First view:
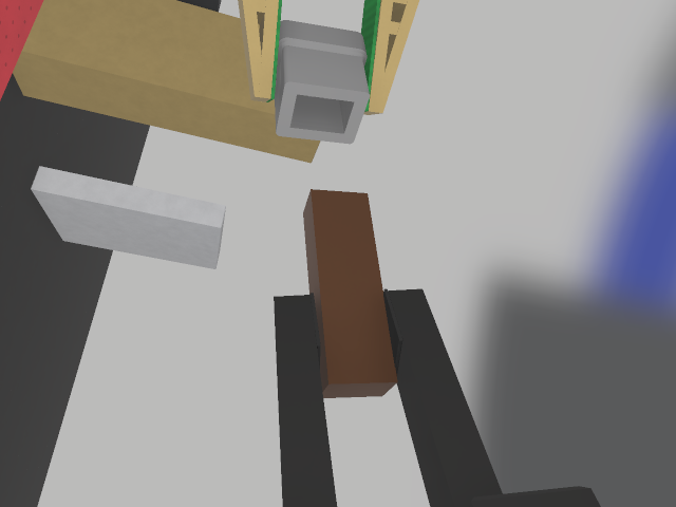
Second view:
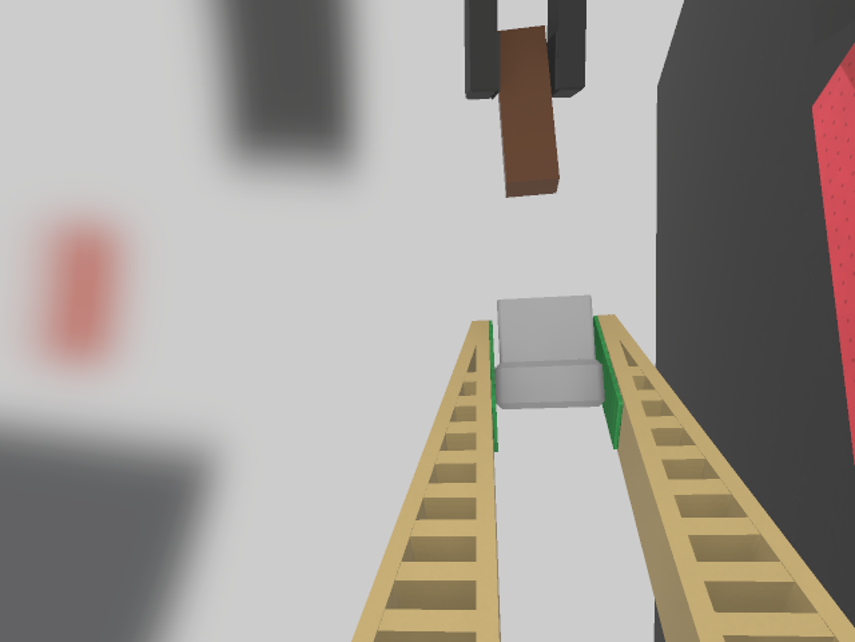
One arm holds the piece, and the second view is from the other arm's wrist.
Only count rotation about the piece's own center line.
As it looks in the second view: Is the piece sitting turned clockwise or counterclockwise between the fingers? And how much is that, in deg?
Counterclockwise, 8.9°
